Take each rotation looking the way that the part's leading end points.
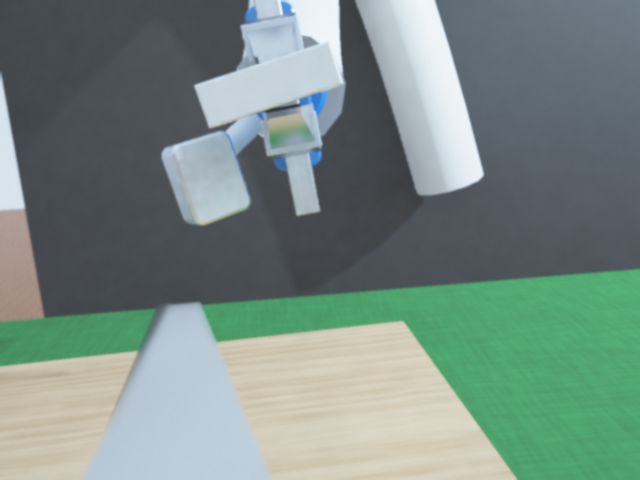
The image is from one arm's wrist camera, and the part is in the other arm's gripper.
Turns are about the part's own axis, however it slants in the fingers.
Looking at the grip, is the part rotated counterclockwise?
no
